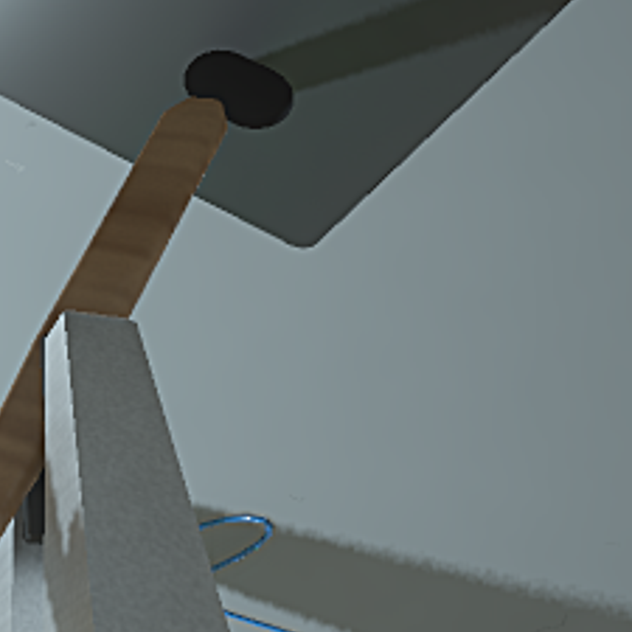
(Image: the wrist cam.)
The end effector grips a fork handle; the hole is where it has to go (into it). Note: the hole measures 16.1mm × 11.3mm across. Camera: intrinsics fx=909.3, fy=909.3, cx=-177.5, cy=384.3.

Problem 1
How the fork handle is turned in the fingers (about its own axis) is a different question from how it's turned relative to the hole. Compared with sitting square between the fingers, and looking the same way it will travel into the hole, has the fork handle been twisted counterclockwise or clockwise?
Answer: counterclockwise
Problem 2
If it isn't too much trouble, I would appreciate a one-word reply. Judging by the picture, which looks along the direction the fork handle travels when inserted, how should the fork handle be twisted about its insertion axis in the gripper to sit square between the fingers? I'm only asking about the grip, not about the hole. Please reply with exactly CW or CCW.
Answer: CW
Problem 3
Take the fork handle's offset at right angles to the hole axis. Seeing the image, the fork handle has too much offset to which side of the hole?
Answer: The left
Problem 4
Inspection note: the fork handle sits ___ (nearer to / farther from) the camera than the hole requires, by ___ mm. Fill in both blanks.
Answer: Farther from, 3 mm
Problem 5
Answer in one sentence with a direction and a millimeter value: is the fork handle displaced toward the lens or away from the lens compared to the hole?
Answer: It is displaced 3 mm away from the lens.
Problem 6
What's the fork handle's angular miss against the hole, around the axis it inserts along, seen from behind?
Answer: 28 degrees counterclockwise
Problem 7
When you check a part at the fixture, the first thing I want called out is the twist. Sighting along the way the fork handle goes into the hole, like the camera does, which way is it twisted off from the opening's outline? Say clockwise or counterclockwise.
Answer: counterclockwise
